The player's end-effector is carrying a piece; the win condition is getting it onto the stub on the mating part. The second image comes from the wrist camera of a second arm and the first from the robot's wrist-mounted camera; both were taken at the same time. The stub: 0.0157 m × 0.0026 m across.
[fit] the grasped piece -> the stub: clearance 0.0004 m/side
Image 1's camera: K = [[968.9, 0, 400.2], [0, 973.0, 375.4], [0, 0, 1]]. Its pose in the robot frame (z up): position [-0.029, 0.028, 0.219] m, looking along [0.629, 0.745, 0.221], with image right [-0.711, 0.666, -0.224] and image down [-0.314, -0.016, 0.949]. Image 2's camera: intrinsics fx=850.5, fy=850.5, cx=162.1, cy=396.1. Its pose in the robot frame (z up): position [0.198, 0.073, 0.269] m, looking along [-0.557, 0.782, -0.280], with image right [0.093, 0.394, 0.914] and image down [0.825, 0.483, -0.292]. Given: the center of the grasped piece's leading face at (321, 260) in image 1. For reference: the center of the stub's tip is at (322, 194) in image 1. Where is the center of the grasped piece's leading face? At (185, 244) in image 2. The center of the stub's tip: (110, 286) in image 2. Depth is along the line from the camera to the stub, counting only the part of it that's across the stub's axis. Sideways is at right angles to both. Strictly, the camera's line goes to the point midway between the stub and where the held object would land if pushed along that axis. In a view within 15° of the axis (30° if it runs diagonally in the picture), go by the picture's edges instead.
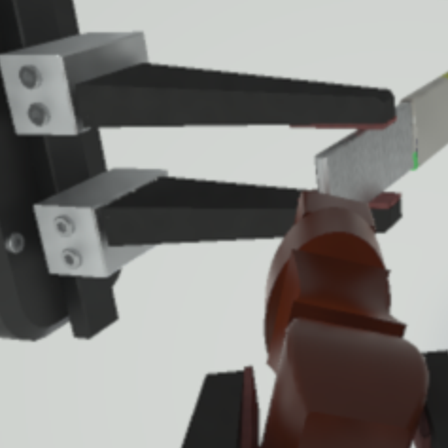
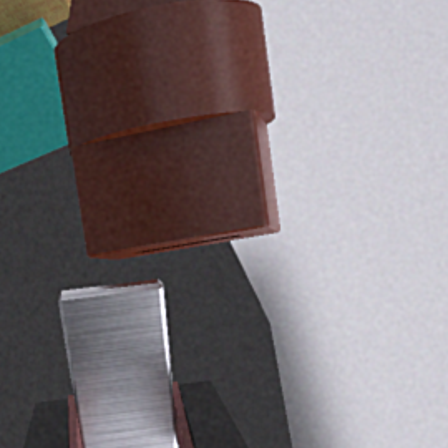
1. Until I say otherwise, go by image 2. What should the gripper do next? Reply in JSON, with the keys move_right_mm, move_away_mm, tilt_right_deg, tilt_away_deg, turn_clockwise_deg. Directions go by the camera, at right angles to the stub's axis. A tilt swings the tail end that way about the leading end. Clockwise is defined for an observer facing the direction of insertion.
{"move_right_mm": -11.7, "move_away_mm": -1.3, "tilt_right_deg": 3, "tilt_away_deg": -27, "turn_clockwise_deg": -18}
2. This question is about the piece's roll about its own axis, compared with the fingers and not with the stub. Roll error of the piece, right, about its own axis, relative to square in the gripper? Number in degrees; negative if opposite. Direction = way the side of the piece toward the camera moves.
-18
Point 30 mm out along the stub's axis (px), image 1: (249, 246)
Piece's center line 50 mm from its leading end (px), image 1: (332, 366)
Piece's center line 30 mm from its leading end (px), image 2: (156, 35)
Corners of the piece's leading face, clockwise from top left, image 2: (85, 257), (269, 226), (281, 232), (114, 260)
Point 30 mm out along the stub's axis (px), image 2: (83, 75)
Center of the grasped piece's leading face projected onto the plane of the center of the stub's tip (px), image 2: (188, 275)
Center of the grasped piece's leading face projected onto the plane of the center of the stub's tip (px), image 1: (331, 252)
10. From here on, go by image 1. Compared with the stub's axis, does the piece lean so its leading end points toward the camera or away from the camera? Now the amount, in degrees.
Away, 23°
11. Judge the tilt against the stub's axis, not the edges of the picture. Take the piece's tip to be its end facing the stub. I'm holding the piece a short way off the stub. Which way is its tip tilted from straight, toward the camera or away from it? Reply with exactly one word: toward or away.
away
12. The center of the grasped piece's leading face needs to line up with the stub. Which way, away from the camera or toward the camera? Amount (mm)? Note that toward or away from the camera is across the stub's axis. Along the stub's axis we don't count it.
Toward, 6.3 mm
